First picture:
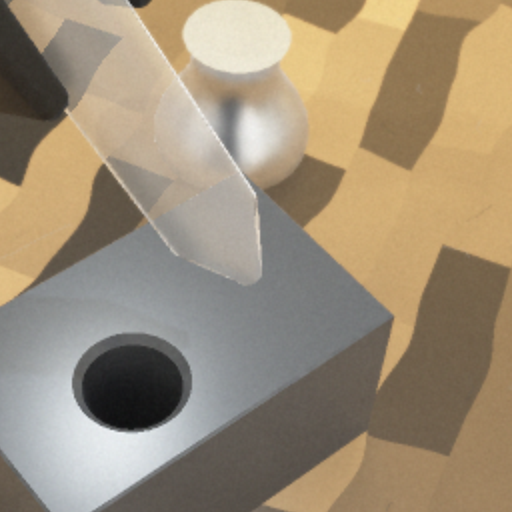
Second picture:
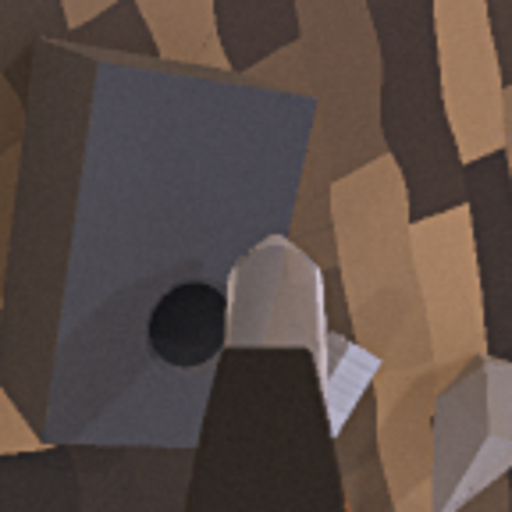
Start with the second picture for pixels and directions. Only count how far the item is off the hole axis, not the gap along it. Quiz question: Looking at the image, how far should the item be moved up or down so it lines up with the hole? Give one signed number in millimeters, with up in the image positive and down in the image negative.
-19.1 mm
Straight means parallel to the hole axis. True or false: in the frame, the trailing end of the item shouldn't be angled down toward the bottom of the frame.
True
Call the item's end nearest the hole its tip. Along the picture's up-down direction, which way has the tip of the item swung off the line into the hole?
Upward
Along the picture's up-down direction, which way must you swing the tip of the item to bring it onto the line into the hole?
Downward
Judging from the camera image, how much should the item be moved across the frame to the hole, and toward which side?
8.1 mm toward the left
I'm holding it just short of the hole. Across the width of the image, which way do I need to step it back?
To the left.
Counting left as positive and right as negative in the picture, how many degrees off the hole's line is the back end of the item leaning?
24°
